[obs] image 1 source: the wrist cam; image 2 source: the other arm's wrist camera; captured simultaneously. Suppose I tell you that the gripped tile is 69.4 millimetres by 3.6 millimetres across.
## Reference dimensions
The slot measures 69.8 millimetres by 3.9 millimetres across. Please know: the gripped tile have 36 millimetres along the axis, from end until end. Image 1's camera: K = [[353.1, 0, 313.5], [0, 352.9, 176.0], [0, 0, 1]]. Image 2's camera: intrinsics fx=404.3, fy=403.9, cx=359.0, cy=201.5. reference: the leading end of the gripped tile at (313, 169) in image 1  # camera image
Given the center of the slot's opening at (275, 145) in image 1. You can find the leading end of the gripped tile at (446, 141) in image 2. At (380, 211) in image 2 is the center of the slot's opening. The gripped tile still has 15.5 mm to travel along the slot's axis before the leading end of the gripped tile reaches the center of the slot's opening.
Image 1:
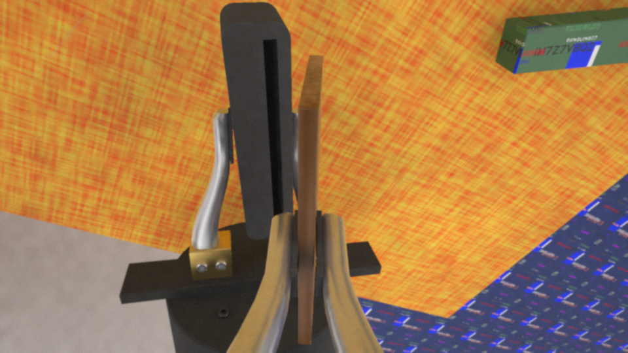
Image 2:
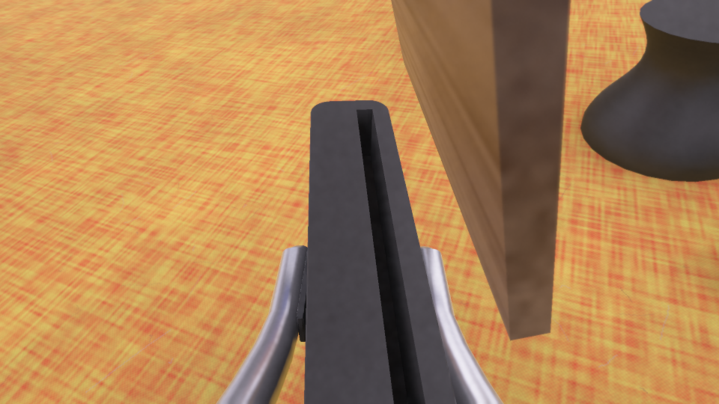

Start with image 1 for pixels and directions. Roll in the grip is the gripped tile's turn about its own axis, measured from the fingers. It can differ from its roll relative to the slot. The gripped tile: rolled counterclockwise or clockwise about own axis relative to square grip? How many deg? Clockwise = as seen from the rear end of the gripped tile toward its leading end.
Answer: 0 deg
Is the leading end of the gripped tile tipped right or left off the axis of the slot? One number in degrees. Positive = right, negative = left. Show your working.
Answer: Leading end at (313, 169)
30 mm back along its center line: (307, 236)
If it were straight, that would be at (340, 242)
The difference has a component of 29.6 px left
At about 4.13 px/mm, that's 29.6 / 4.13 = 7.2 mm
Its rear end leans asin(7.2 / 30) = 14° that way, so its leading end points right
Final answer: 14
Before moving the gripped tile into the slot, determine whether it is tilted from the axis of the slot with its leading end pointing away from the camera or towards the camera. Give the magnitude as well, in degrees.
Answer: away, 9 deg
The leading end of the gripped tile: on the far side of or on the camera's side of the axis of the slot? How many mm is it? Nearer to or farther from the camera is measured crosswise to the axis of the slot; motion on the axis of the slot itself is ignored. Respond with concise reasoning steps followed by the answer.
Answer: Image 1: leading end at (313, 169), slot at (275, 145)
Image 2: leading end at (446, 141), slot at (380, 211)
Let g be the gap along the axis, d the offset away from image 1's camera, and s the offset to the right in image 1
s ≈ 9.4 mm
In image 1 it looks 10.2 mm out along the axis: 0.55 g + 0.83 d - 0.06 s = 10.2
In image 2 it looks 11.7 mm out along the axis: 0.7 g - 0.66 d + 0.28 s = 11.7
Solving: g = 15.5 mm, d = 2.7 mm
Final answer: far side, 2.7 mm
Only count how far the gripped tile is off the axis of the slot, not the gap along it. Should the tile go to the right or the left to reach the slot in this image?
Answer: The left
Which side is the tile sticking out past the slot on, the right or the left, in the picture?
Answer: right
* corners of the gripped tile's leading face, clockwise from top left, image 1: (309, 54), (323, 55), (316, 251), (306, 250)
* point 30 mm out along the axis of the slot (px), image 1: (290, 204)
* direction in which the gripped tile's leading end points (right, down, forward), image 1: [0.04, -0.54, 0.84]
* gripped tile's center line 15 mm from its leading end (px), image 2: (431, 49)
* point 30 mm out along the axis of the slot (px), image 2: (390, 52)
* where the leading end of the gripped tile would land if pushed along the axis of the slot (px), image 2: (432, 210)
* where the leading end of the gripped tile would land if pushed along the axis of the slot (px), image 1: (303, 143)
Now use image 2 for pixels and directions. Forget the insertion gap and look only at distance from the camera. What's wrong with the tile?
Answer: Too far from the camera.
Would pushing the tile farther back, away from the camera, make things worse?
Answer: Yes
